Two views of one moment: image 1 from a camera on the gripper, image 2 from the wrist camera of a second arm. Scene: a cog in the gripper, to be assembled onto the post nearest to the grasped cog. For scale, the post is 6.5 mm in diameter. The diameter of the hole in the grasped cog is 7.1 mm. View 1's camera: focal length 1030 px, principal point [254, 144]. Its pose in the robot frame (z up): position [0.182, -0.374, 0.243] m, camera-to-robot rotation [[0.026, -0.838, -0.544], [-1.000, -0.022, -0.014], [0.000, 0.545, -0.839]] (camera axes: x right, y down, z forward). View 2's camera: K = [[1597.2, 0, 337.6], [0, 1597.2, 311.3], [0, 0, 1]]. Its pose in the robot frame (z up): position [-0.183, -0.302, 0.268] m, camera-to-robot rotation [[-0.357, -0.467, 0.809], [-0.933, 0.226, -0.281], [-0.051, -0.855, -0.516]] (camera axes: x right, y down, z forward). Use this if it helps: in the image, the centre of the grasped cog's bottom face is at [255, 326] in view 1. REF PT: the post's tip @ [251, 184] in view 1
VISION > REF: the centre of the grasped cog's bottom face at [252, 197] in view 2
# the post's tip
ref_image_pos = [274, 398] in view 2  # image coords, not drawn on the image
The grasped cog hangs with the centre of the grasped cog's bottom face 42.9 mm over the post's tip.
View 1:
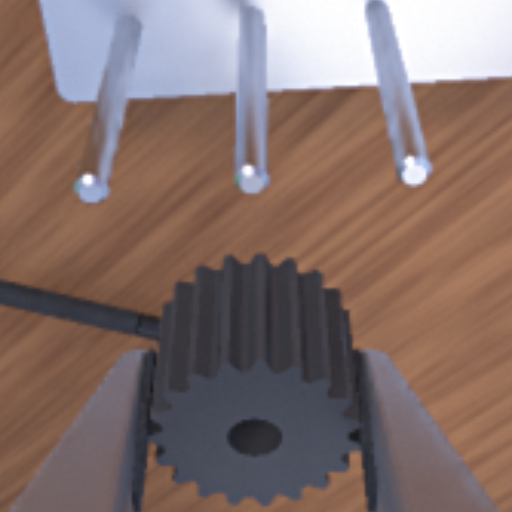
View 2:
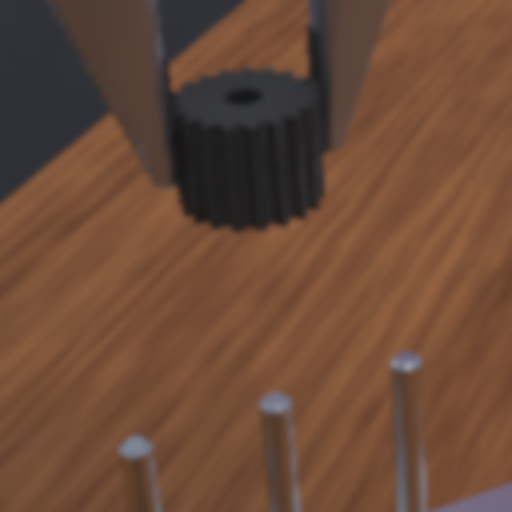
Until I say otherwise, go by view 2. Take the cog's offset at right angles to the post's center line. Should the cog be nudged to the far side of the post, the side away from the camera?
No
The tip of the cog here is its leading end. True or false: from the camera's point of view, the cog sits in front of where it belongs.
False
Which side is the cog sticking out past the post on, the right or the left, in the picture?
left
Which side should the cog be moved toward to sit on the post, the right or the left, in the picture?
right
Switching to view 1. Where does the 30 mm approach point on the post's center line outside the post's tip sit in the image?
[251, 293]
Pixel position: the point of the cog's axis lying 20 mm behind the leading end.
[254, 433]
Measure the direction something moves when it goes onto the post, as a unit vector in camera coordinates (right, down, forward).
[0.00, -0.54, 0.84]
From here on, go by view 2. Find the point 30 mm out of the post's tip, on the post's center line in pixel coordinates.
[263, 268]
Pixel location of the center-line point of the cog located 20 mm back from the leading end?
[243, 100]
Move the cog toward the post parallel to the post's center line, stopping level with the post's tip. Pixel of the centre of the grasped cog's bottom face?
[269, 385]
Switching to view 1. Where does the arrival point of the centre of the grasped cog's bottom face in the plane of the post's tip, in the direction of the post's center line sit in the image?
[255, 162]
